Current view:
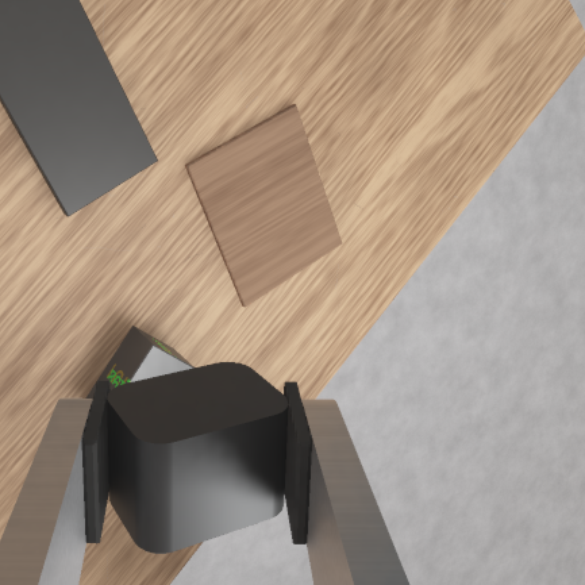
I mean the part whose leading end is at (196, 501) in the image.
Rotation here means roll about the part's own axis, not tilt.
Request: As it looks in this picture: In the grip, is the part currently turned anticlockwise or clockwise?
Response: anticlockwise
